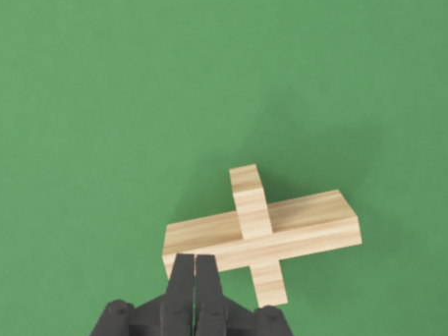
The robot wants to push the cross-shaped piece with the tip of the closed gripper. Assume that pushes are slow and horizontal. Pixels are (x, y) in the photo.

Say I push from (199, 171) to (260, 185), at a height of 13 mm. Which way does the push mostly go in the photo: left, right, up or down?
right

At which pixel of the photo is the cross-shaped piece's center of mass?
(257, 233)

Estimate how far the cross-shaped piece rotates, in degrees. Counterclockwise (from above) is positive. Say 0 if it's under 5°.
-33
